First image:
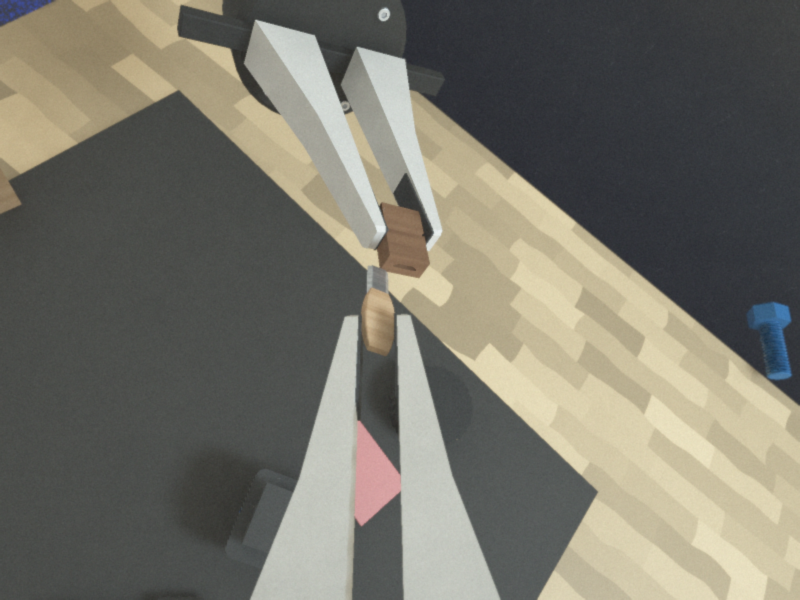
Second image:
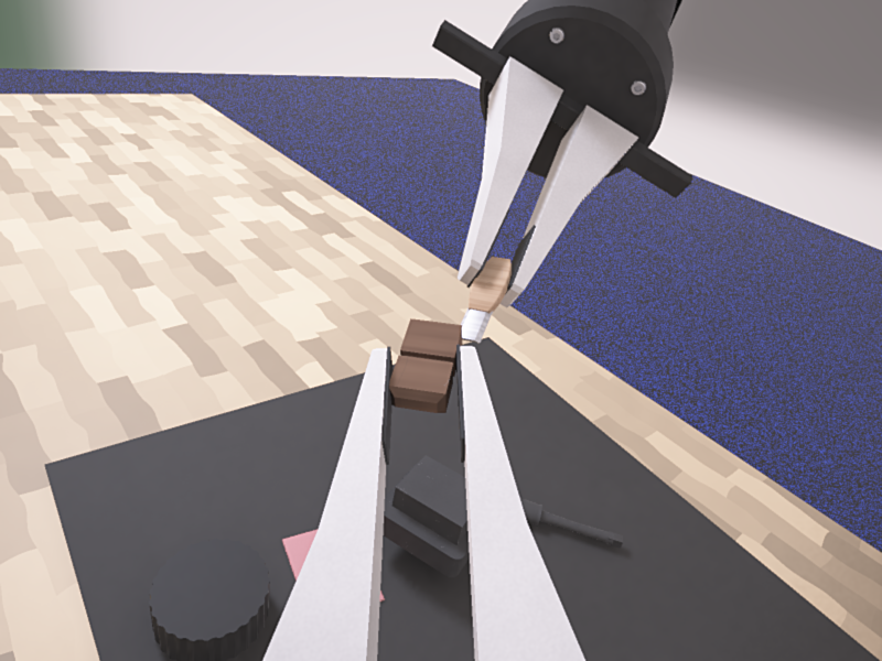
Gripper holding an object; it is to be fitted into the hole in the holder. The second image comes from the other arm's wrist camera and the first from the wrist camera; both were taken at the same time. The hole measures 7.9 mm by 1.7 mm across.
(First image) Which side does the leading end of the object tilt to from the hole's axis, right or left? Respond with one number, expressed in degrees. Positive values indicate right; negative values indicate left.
5.4
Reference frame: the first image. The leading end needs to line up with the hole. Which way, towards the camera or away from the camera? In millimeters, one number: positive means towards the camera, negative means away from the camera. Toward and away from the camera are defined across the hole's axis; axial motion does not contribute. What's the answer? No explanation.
-2.1
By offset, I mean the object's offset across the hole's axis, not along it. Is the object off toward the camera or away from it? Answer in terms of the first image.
toward
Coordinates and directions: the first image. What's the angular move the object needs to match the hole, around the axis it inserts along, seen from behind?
5.2 degrees counterclockwise
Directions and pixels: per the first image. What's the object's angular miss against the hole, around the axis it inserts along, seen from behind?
5.2 degrees clockwise
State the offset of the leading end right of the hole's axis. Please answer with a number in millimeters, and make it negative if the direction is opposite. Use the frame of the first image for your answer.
-7.9
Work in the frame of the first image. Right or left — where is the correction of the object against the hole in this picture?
Right
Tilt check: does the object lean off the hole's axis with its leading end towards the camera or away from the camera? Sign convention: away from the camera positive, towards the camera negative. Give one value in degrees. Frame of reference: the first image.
8.5
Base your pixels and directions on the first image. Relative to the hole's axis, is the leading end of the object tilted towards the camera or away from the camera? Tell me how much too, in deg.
away, 8.5°
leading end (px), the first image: (378, 268)
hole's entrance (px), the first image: (405, 267)
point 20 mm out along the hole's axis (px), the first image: (414, 322)
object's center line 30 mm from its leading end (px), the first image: (377, 347)
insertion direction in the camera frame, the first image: [-0.13, -0.80, 0.58]
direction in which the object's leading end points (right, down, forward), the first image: [-0.02, -0.72, 0.69]
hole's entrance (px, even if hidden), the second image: (436, 331)
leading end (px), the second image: (466, 339)
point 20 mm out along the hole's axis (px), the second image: (450, 281)
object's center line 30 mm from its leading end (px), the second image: (499, 263)
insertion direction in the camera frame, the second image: [-0.20, 0.71, -0.68]
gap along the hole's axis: 0.7 mm
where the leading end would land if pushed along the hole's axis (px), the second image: (466, 341)
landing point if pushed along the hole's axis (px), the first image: (378, 266)
